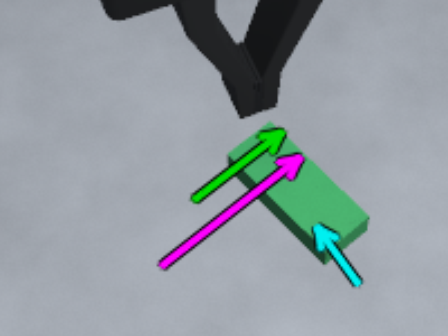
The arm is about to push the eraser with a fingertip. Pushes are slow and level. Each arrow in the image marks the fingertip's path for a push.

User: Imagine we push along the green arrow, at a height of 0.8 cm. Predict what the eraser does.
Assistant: It slides, and turns clockwise by about 50° (seen from above).
